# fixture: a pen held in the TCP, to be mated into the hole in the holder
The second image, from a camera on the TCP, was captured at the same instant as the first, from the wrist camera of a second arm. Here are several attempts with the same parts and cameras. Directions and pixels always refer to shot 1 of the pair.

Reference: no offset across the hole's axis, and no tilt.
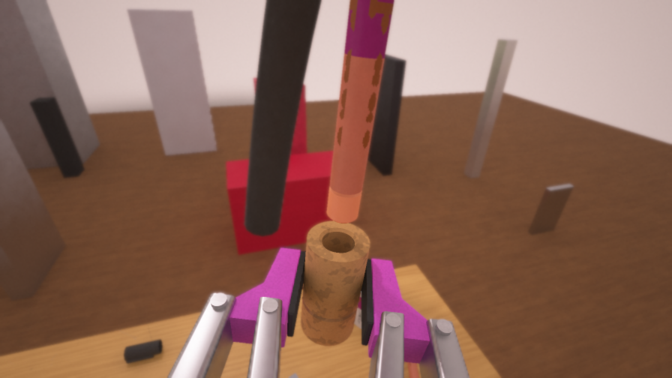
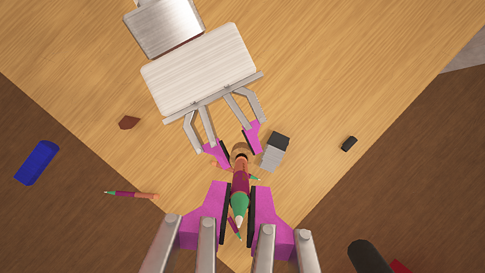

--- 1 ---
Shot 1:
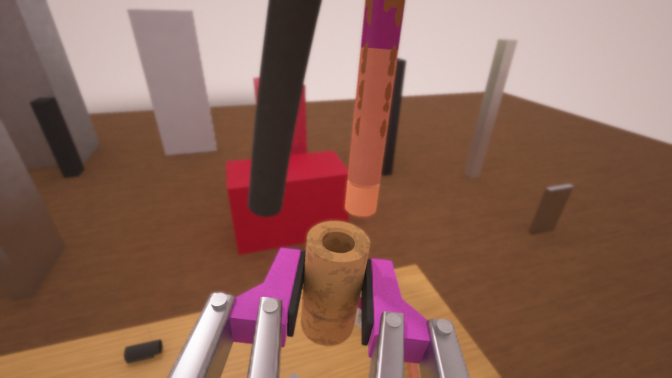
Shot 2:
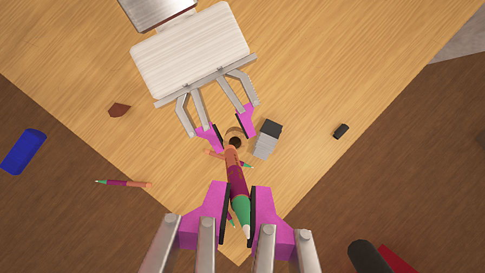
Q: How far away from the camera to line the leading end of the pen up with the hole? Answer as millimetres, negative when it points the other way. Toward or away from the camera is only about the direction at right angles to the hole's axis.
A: -2.3
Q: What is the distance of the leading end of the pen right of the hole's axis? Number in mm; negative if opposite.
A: 5.6
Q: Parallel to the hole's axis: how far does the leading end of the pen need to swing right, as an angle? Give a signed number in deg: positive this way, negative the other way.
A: -2

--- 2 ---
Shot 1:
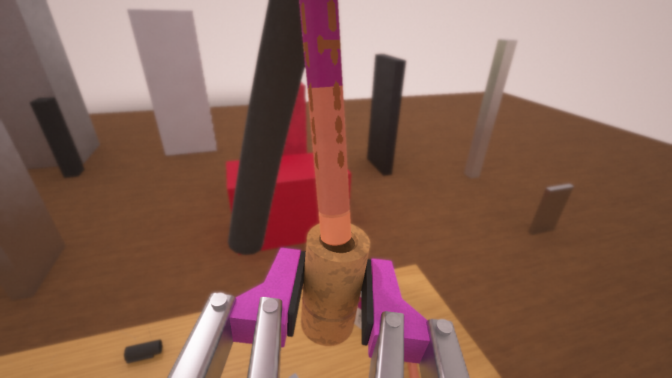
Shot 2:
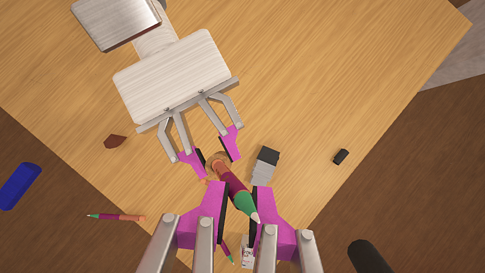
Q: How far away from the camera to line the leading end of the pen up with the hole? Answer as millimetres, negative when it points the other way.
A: 1.5
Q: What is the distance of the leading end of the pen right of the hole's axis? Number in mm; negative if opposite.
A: -0.8
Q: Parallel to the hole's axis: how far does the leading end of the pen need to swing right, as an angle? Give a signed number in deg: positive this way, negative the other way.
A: -11
